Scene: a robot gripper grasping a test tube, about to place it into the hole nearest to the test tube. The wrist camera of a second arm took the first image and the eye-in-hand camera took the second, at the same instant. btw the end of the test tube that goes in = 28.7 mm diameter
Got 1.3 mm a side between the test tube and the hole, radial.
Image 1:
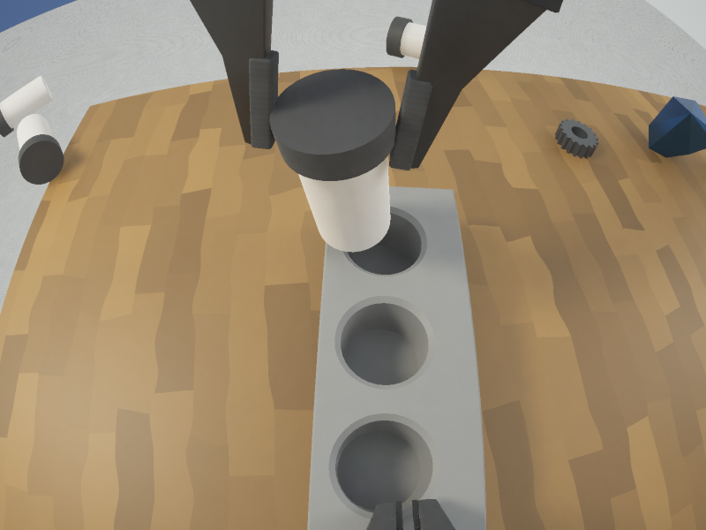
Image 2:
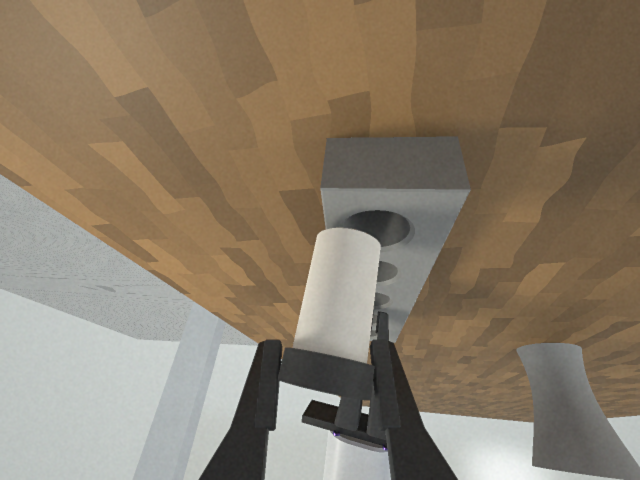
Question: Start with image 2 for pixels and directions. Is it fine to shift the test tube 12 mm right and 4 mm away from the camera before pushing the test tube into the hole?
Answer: Not yet. Swing the test tube's tail end 6 degrees right and 8 degrees towards the camera, pivoting on its tip. Then make that move, and guide it straight in.
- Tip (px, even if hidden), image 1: (353, 220)
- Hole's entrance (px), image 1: (384, 238)
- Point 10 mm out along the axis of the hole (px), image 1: (385, 223)
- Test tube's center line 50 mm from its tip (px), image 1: (336, 132)
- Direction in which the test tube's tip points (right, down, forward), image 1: [0.10, 0.42, 0.90]
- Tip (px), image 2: (348, 241)
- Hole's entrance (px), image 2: (375, 233)
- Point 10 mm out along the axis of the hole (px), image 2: (375, 252)
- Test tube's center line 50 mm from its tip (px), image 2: (328, 359)
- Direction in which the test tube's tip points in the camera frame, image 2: [0.19, -0.89, 0.41]
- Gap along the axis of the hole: 7 mm
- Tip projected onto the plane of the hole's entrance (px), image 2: (349, 228)
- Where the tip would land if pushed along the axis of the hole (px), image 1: (353, 231)
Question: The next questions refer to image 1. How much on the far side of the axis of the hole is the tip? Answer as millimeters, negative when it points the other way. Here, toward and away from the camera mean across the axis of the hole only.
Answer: +3
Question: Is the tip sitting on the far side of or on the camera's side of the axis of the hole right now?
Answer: Far side
